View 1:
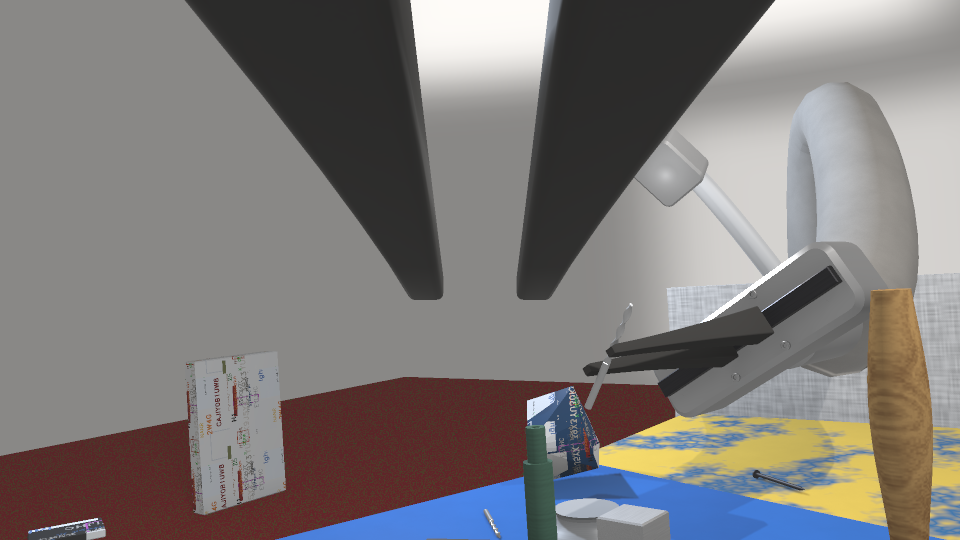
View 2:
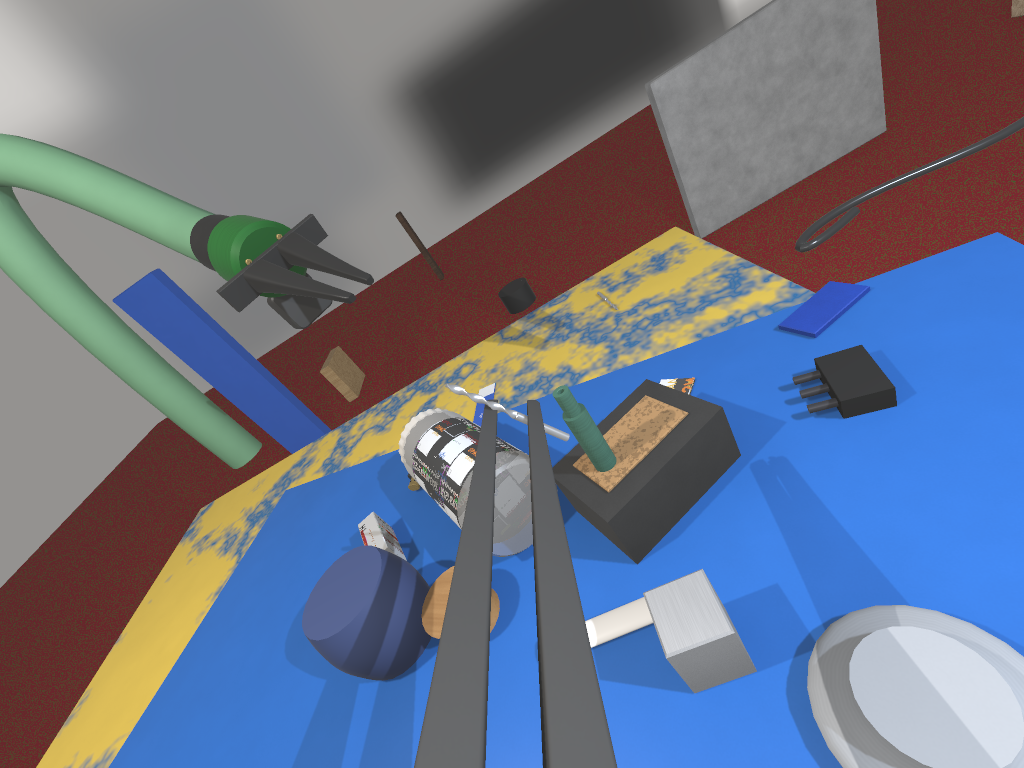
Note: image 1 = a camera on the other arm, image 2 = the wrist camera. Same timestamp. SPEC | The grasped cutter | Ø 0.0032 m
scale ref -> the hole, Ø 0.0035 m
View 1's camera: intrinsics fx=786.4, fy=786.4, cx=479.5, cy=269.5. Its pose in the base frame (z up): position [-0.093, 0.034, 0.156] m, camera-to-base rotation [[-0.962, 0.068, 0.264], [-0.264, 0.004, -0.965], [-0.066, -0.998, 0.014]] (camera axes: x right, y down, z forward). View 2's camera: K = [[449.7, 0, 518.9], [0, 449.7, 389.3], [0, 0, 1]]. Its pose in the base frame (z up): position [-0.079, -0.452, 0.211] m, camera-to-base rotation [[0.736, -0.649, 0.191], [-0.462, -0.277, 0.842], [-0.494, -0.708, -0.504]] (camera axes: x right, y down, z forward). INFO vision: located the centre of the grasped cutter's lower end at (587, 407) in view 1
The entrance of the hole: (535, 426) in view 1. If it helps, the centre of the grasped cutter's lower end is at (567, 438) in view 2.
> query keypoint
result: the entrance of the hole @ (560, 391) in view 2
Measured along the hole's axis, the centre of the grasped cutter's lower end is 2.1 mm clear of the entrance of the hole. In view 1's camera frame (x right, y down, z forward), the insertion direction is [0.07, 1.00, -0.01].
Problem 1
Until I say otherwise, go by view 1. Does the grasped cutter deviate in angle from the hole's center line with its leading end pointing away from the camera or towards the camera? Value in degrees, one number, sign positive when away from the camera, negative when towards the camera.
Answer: 22

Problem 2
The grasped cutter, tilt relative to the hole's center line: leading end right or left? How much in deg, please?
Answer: Left, 23 degrees

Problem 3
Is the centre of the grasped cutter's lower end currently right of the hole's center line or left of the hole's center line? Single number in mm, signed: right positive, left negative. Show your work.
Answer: Leading end at (587, 407), hole at (535, 426)
Gap along the axis ≈ 2.1 mm
Pushed straight in, it lands at (588, 412)
Its miss has a component of 53.6 px right
Scale that way ≈ 2.35 px/mm
Offset = 53.6 / 2.35 = 22.8 mm
So: 22.8

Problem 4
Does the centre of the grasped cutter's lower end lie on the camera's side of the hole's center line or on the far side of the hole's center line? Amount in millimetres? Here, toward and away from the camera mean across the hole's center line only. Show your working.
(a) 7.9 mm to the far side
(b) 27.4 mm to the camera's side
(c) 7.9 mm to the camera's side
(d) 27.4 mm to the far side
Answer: View 1: leading end at (587, 407), hole at (535, 426)
View 2: leading end at (567, 438), hole at (560, 391)
Let g be the gap along the axis, d the offset away from view 1's camera, and s the offset to the right in view 1
s ≈ 22.8 mm
In view 1 it looks 6.9 mm out along the axis: 0.98 g + 0.18 d - 0.01 s = 6.9
In view 2 it looks -17.5 mm out along the axis: 0.84 g - 0.49 d - 0.26 s = -17.5
Solving: g = 2.2 mm, d = 27.4 mm
So: d
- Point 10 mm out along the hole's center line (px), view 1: (533, 402)
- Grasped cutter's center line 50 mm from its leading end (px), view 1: (628, 310)
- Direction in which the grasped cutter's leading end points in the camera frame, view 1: [-0.29, 0.88, 0.37]
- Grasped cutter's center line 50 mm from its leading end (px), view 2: (453, 388)
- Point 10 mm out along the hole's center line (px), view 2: (550, 375)
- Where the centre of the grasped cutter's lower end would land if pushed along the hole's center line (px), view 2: (570, 441)
